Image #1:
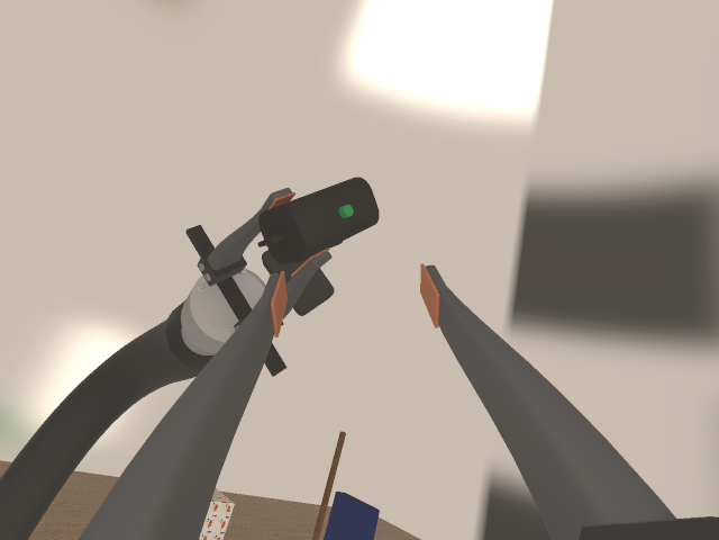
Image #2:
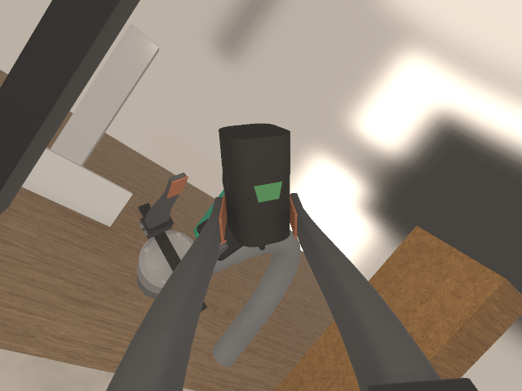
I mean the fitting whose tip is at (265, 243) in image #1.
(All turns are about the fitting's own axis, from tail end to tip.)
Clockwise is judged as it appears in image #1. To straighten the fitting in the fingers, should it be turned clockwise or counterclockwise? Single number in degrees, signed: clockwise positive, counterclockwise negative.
-18

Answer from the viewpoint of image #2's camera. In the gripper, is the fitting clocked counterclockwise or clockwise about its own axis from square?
counterclockwise

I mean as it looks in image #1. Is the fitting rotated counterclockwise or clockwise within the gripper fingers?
clockwise
